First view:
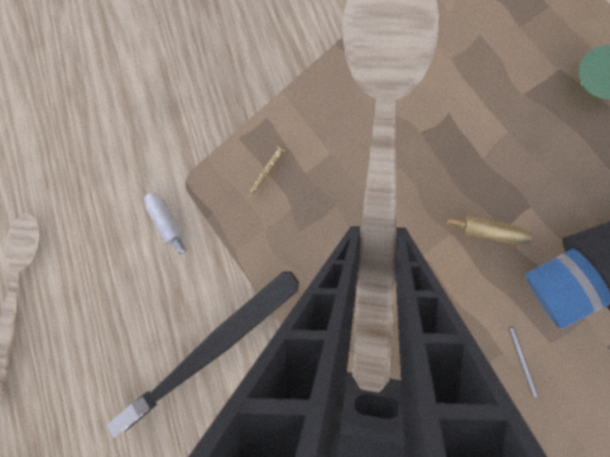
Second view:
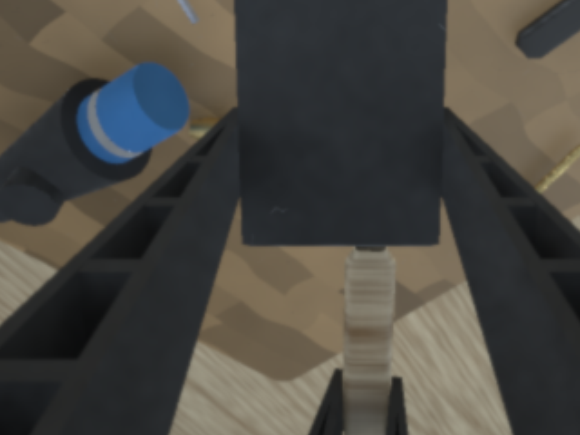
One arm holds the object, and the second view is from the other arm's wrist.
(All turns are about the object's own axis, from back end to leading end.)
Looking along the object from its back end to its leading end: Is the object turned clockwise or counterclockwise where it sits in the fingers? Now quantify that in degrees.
Clockwise, 9°
